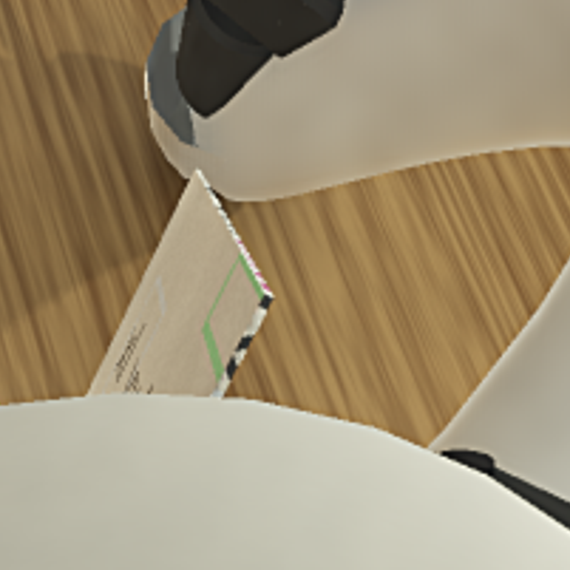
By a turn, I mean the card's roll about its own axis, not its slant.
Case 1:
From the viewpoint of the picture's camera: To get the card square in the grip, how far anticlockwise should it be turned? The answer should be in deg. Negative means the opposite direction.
27

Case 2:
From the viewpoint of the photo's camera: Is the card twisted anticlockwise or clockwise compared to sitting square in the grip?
clockwise

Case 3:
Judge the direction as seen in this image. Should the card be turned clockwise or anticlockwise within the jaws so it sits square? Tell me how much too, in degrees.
27° anticlockwise

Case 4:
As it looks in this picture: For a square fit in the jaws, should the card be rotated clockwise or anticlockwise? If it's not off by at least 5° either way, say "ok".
anticlockwise
